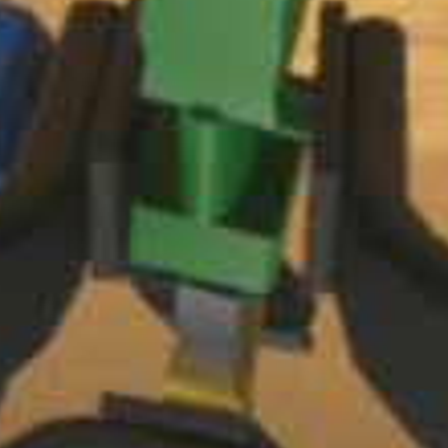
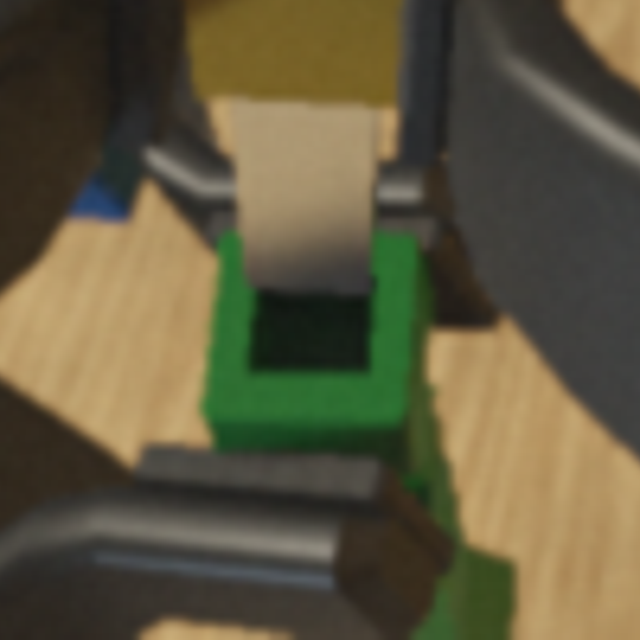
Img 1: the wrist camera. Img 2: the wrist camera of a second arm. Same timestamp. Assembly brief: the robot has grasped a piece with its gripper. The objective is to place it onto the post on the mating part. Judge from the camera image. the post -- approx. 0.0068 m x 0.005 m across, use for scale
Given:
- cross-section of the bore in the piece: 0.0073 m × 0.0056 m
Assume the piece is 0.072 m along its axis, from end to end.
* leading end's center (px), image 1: [222, 197]
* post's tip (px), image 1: [219, 249]
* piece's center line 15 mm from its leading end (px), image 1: [228, 92]
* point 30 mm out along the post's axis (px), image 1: [227, 98]
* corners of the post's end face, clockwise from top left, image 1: [202, 200], [260, 216], [238, 300], [177, 284]
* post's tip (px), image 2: [313, 242]
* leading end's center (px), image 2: [311, 322]
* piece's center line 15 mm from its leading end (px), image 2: [339, 414]
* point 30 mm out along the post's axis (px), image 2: [318, 420]
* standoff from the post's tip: 12.7 mm
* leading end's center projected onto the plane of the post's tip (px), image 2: [309, 240]
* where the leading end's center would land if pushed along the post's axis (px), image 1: [219, 252]
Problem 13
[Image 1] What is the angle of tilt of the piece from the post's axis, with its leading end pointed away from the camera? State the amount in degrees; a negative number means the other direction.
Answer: -6
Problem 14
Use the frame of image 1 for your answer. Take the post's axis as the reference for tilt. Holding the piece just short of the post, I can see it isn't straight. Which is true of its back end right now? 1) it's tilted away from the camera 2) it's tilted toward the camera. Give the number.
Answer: 1
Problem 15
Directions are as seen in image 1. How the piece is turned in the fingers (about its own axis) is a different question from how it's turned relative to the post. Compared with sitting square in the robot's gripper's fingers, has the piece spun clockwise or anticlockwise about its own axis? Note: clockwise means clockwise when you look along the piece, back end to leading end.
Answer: clockwise
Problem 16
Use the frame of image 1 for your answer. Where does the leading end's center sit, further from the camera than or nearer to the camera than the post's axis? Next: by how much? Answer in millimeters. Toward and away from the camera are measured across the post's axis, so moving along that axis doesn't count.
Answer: 0.2 mm nearer
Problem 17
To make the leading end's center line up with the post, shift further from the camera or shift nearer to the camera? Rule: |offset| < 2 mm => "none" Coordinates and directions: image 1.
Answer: none
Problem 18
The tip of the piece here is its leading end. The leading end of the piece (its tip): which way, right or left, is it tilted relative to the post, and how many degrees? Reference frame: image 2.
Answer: Left, 6°
